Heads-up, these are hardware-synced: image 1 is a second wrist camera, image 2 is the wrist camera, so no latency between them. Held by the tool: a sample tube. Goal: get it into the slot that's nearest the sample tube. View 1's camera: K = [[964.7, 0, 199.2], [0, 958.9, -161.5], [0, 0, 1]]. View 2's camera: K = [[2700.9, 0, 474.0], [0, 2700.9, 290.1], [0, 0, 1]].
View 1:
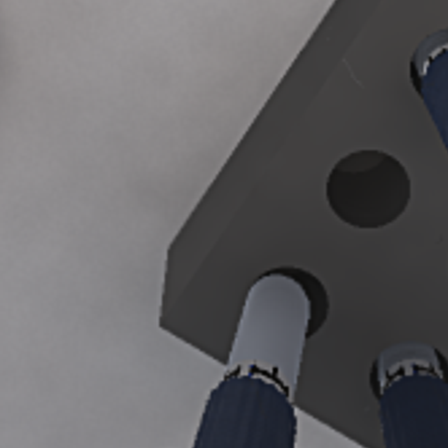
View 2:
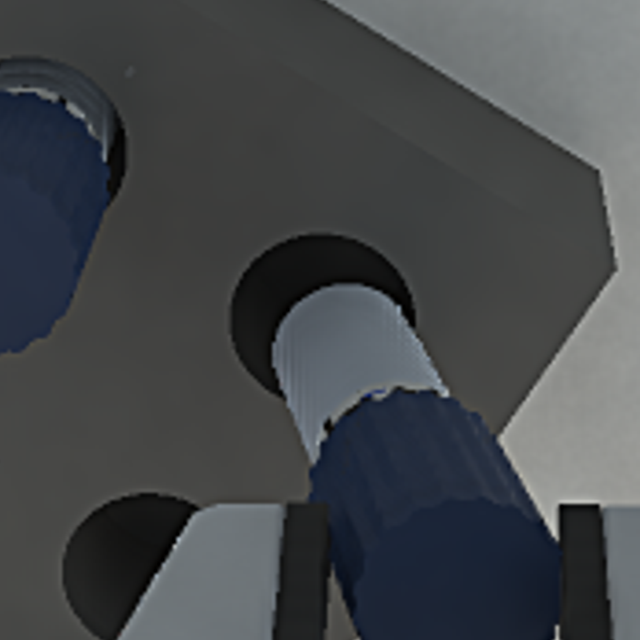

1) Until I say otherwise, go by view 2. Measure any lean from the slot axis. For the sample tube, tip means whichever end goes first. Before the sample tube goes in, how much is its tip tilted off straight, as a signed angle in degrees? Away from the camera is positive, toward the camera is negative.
+2.5°
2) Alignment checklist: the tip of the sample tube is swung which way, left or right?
left
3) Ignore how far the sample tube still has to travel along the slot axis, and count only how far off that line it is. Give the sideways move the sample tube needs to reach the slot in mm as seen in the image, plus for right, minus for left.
-1 mm
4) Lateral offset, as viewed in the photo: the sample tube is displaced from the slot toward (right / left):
Right
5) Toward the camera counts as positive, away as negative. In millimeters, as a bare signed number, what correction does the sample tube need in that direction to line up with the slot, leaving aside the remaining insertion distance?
1
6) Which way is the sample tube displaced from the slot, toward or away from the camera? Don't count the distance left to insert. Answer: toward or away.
away
